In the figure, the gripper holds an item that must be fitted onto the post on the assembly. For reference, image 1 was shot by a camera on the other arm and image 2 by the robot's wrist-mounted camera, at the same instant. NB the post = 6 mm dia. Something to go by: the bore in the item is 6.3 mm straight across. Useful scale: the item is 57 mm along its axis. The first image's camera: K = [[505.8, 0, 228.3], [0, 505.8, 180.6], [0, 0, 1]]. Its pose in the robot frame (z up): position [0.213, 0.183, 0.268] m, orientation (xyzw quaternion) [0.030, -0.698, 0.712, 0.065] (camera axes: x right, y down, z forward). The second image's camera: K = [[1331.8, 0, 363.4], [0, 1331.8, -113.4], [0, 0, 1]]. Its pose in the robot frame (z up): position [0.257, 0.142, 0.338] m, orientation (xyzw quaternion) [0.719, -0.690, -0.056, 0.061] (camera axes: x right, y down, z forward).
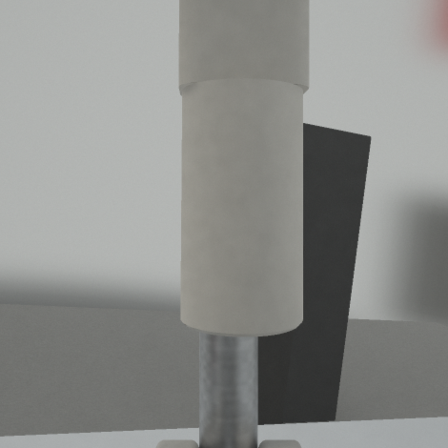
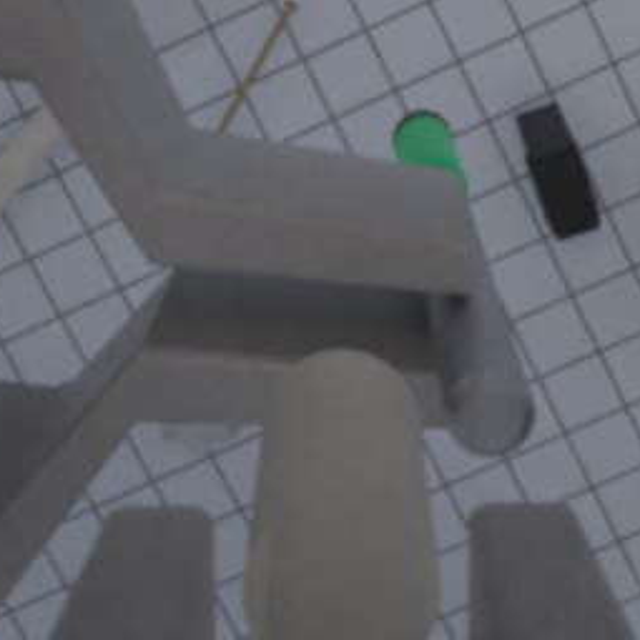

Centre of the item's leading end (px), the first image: (241, 320)
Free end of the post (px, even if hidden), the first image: (228, 298)
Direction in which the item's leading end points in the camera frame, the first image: [-0.01, 1.00, -0.03]
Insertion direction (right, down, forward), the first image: [0.00, 1.00, -0.02]
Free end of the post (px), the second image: (491, 419)
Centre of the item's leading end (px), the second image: (341, 424)
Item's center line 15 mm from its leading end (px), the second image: (341, 547)
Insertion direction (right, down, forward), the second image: [-0.01, -0.03, 1.00]
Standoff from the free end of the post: 0.2 mm
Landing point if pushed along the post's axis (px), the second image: (341, 422)
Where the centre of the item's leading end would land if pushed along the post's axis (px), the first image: (241, 323)
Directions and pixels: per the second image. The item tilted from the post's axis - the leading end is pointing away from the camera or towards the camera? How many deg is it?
0.4 deg towards
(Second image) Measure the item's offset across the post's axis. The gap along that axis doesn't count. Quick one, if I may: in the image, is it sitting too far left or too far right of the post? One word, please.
left
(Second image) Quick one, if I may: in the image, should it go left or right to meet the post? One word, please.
right
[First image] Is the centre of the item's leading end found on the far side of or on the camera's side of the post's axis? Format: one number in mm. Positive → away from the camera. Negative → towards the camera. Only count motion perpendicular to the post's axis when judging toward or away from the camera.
-9.8
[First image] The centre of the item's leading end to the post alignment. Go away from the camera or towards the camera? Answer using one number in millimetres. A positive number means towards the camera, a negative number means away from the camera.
-9.8
